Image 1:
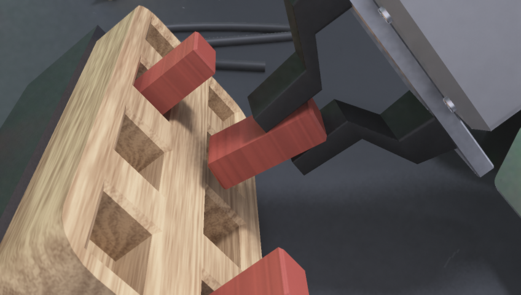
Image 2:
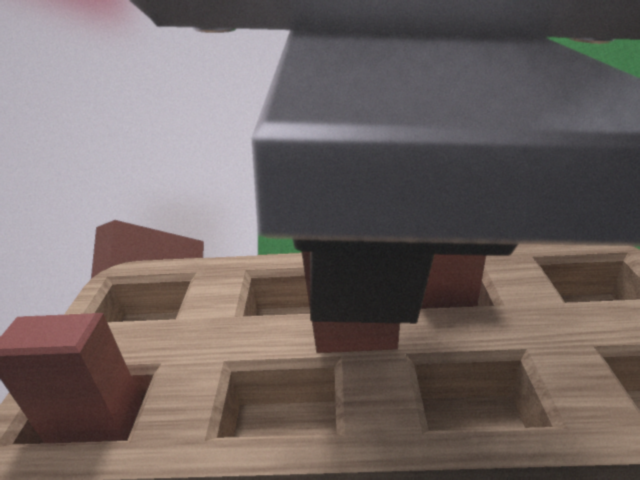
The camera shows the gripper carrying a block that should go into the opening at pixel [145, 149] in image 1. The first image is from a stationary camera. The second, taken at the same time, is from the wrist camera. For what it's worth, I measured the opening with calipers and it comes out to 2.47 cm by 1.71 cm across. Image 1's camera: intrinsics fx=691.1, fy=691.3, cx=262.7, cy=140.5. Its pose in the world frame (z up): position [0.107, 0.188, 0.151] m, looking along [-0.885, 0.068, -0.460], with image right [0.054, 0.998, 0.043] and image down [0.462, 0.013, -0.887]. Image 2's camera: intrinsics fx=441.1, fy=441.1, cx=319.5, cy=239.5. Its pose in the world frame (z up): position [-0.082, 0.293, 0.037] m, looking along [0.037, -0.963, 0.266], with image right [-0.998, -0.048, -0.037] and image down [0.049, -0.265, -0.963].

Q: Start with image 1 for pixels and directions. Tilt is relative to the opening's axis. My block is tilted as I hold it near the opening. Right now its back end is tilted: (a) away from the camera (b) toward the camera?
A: a
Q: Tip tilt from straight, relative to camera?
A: 2.9° toward the camera.
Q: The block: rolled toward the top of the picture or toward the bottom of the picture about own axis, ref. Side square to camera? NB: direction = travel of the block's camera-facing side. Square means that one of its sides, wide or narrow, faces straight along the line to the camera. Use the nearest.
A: down
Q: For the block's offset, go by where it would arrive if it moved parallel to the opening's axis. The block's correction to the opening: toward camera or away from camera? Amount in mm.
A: Toward camera, 24.9 mm.
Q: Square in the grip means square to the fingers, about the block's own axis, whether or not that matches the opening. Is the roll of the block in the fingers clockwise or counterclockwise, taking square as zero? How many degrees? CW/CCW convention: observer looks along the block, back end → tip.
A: 0.0 degrees
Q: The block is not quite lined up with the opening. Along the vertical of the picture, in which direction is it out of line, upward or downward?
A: Downward
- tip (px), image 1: (215, 163)
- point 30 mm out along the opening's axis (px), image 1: (225, 87)
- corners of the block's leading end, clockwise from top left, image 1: (209, 140), (222, 161), (222, 187), (207, 166)
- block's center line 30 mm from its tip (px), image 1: (298, 122)
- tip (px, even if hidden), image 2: (355, 333)
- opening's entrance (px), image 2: (288, 289)
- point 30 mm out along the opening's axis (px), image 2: (277, 196)
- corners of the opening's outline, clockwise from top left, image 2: (250, 273), (331, 269), (332, 308), (241, 312)
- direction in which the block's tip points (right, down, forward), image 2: [0.08, 0.72, 0.69]
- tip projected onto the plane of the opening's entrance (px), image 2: (355, 350)
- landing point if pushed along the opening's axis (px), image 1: (202, 173)
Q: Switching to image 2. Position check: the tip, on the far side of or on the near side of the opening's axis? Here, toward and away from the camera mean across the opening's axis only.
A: near side
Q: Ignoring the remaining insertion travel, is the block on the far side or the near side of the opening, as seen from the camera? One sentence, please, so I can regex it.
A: It is on the near side.
